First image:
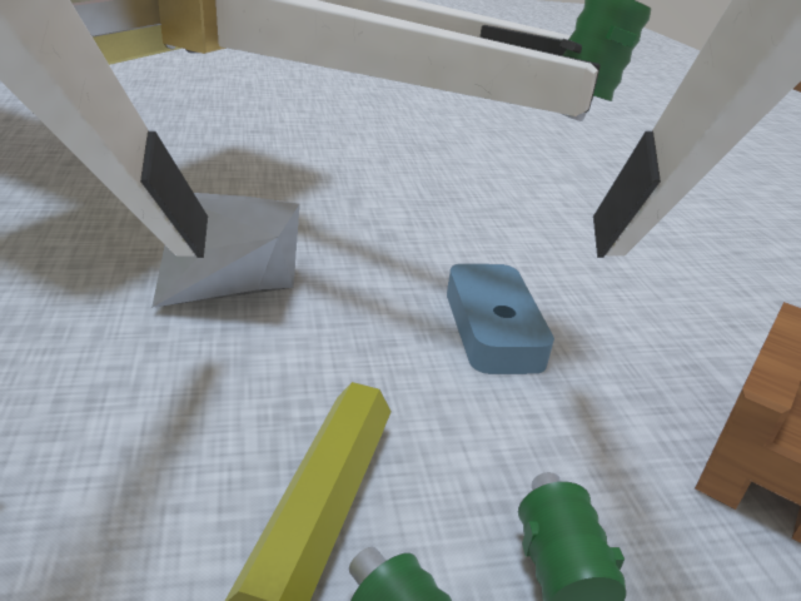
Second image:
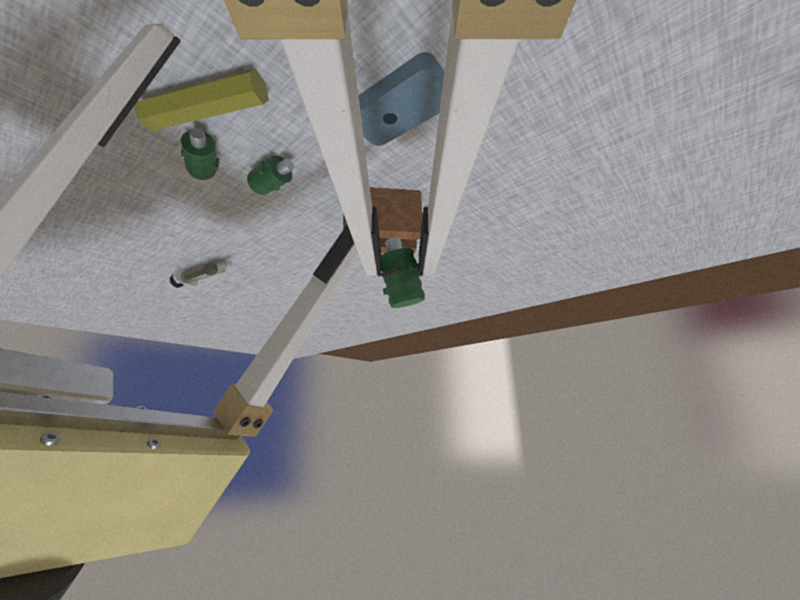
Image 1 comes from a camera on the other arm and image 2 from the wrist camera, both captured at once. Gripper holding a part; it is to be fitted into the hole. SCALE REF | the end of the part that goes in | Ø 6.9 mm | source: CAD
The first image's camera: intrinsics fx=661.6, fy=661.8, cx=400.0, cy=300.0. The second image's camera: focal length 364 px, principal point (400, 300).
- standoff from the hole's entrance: 62.8 mm
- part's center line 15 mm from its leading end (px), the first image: (595, 58)
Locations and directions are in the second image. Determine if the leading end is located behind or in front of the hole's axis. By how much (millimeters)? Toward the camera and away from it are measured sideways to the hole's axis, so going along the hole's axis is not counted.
6.1 mm behind
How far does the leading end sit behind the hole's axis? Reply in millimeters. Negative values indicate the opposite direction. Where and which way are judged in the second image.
6.1
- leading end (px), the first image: (570, 116)
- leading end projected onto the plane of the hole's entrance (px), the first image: (523, 318)
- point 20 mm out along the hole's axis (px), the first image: (516, 255)
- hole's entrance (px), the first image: (504, 311)
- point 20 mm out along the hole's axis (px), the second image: (390, 152)
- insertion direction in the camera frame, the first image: [-0.09, 0.84, 0.54]
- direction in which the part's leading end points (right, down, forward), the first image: [-0.31, 0.86, 0.41]
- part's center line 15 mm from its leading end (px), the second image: (400, 272)
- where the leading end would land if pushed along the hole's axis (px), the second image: (390, 128)
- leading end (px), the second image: (392, 240)
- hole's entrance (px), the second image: (390, 118)
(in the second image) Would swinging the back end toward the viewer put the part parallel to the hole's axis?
yes
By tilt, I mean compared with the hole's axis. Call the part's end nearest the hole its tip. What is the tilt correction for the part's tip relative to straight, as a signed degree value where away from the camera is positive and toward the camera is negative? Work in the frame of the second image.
+8°
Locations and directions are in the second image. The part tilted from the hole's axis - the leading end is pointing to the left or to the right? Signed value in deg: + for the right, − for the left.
-12
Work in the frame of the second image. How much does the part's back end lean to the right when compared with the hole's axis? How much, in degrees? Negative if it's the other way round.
12
